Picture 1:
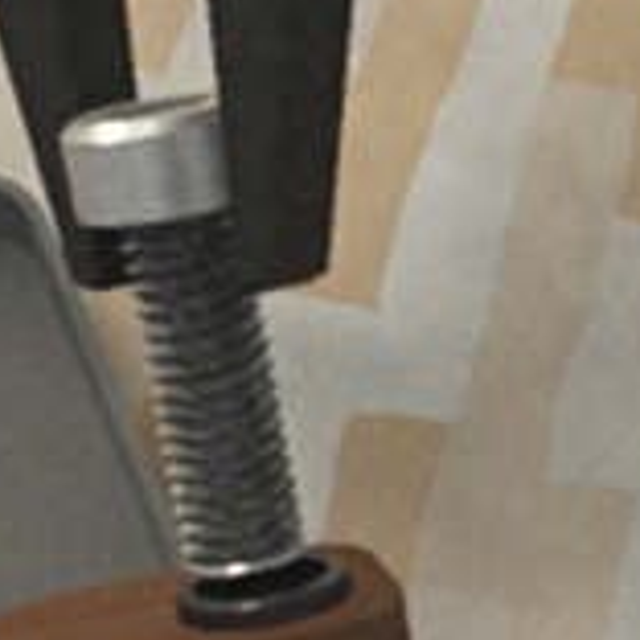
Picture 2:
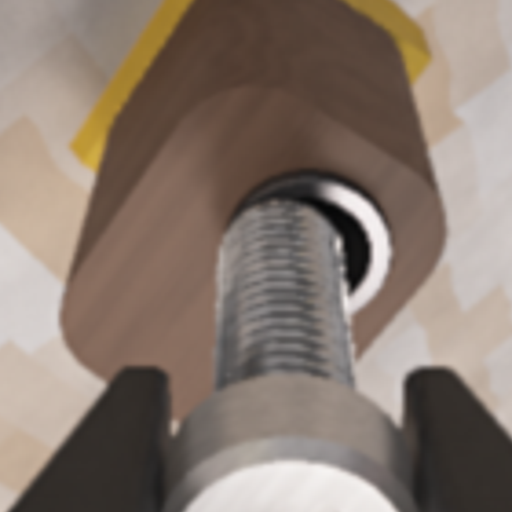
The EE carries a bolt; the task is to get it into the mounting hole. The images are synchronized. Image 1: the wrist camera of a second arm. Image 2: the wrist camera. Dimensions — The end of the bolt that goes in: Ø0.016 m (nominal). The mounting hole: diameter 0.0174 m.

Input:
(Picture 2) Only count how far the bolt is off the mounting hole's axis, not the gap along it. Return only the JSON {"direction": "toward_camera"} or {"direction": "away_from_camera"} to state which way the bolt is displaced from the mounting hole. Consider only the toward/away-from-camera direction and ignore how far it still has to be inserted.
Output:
{"direction": "toward_camera"}

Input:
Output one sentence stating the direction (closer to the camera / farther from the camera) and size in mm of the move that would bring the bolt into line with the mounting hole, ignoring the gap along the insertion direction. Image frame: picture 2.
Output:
Move it 1.6 mm farther from the camera.

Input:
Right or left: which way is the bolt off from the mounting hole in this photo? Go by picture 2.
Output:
It's off to the left.

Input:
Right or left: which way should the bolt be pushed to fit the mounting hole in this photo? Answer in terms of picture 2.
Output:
It should be pushed to the right.

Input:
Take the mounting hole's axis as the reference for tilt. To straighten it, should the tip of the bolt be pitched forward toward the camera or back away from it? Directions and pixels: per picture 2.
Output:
The tip should be pitched back away from the camera.

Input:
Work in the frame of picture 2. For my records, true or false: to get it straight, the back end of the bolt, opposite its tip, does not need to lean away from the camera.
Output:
True

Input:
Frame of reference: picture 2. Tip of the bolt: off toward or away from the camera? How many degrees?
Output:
Toward, 1.5°
